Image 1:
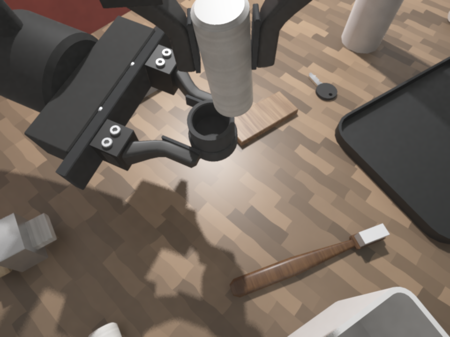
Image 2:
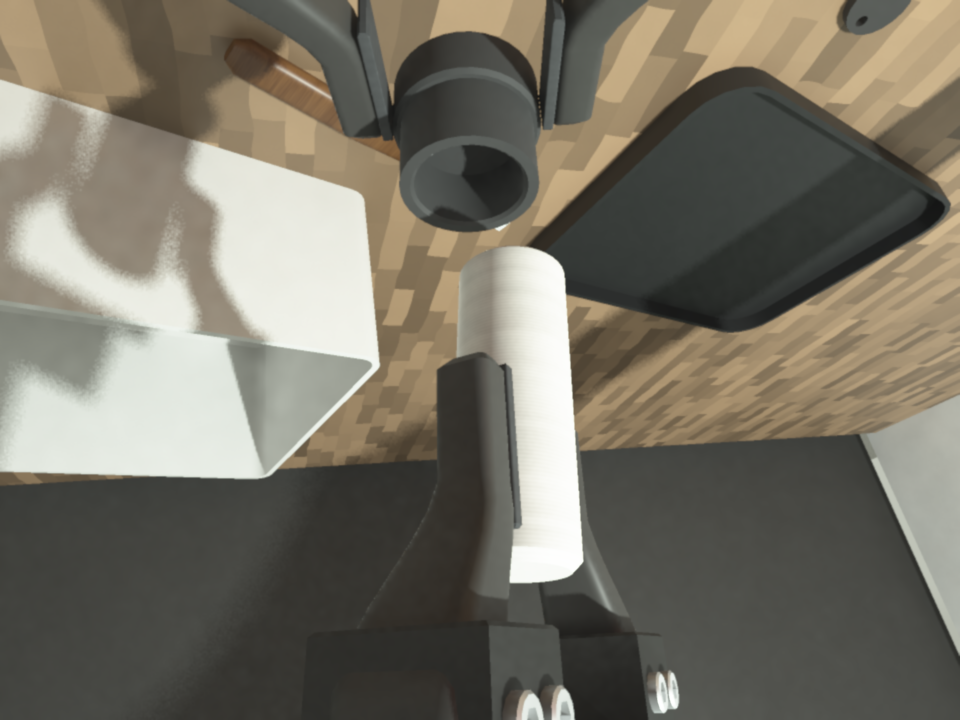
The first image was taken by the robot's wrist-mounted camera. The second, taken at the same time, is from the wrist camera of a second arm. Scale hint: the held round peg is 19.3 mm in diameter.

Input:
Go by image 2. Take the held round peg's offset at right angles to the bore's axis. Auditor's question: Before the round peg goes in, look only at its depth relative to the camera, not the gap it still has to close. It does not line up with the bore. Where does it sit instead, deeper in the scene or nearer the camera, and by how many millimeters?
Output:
Deeper in the scene, 10 mm
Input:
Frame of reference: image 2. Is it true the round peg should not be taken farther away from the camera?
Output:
Yes
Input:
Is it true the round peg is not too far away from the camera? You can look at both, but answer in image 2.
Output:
No
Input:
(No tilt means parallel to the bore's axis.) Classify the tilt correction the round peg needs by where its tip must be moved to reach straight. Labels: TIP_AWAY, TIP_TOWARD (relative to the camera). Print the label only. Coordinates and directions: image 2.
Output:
TIP_TOWARD
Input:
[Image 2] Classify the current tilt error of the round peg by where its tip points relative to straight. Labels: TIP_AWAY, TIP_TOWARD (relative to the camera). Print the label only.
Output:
TIP_AWAY
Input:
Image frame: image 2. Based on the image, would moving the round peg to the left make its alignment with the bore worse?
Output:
No
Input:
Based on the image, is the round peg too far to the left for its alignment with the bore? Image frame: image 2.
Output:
No
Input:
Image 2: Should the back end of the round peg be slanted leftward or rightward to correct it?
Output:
It should be slanted rightward.
